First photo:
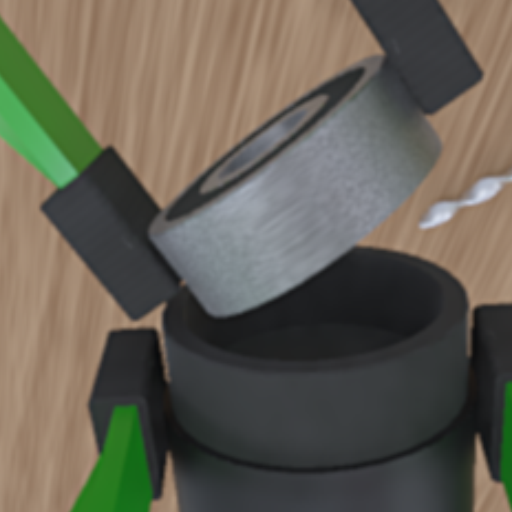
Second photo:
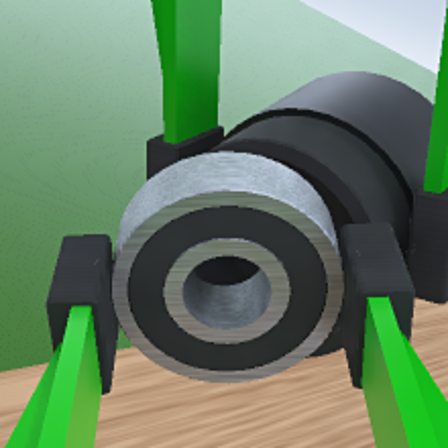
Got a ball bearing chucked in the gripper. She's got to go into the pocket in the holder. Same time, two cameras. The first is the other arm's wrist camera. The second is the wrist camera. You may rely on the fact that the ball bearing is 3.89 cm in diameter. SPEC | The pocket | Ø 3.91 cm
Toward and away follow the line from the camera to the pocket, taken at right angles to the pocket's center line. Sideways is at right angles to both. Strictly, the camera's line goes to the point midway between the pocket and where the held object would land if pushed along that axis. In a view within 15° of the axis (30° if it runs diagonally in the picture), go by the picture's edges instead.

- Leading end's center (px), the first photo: (319, 224)
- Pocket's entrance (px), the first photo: (312, 299)
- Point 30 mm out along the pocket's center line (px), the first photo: (299, 97)
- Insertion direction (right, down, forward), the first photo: [0.09, 0.88, 0.46]
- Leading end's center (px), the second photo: (225, 251)
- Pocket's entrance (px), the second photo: (269, 253)
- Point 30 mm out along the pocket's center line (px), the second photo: (185, 324)
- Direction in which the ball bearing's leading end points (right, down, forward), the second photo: [0.05, -0.54, 0.84]
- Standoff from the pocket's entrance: 14 mm
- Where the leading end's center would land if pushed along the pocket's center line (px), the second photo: (262, 222)
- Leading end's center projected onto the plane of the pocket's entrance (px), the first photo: (324, 317)
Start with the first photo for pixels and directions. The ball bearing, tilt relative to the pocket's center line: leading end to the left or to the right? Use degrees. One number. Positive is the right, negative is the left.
+31.5
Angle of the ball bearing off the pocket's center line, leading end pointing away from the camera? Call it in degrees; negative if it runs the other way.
-4.7
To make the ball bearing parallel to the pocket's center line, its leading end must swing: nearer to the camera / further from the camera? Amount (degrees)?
4.7° further
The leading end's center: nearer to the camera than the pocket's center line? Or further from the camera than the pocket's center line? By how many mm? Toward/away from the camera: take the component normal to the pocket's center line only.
6 mm nearer
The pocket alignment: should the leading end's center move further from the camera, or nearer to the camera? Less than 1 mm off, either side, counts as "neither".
Further
